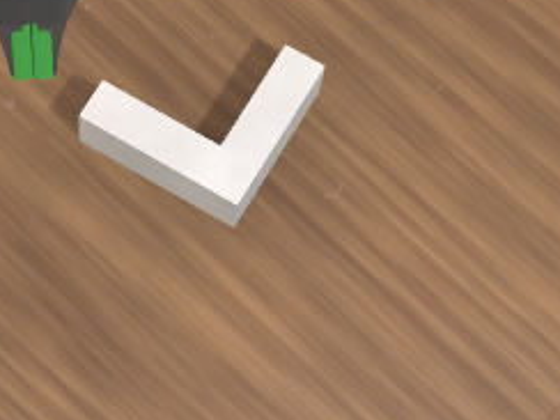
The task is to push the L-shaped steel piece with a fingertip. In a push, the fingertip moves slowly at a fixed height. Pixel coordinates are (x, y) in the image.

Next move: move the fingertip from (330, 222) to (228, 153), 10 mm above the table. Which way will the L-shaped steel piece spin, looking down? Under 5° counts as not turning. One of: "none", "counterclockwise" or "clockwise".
none
